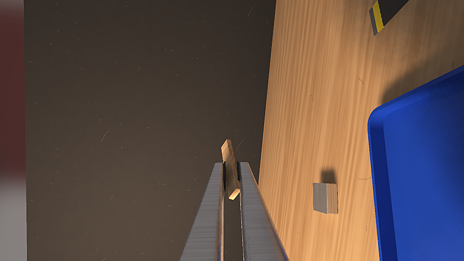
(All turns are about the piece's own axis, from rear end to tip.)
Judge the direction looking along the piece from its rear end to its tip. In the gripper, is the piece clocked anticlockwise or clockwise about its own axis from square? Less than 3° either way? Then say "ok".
clockwise

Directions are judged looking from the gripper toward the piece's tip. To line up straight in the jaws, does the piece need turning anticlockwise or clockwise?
anticlockwise

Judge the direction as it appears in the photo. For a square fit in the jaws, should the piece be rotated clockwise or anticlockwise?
anticlockwise

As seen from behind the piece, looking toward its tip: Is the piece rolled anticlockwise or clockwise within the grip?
clockwise
